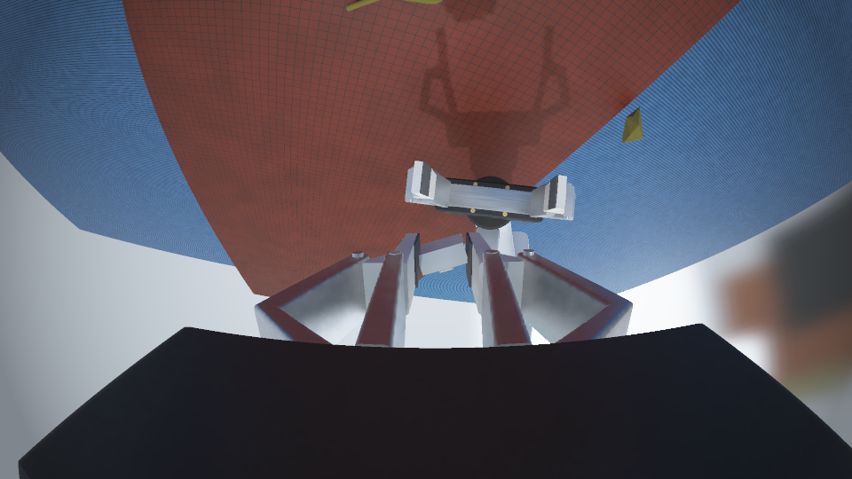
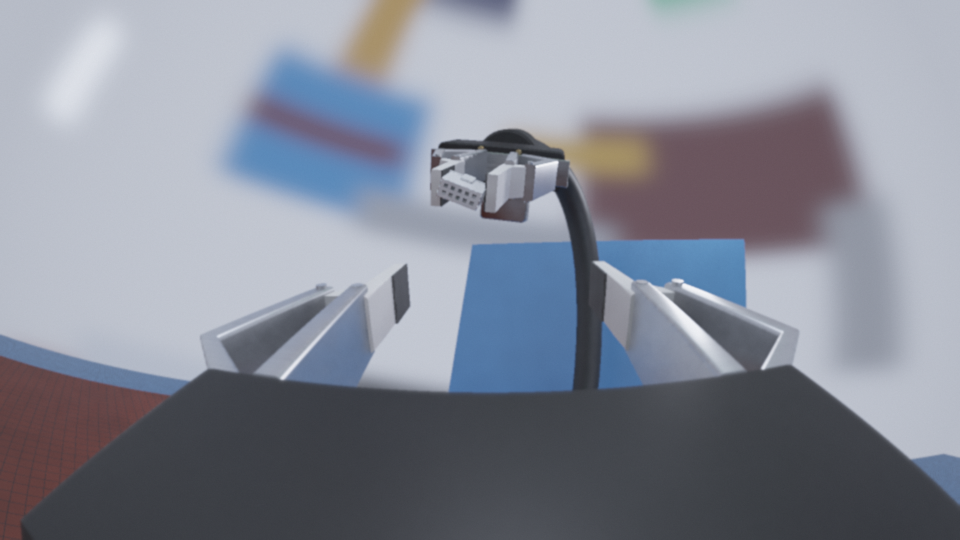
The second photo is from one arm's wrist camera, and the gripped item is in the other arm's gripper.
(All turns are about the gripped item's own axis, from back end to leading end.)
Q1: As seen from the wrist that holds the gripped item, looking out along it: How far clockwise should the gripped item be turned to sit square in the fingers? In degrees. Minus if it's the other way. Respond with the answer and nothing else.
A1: 17
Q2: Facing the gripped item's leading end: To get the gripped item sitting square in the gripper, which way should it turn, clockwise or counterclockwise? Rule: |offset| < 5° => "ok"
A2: Counterclockwise
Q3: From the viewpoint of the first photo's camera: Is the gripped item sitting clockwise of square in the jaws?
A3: No
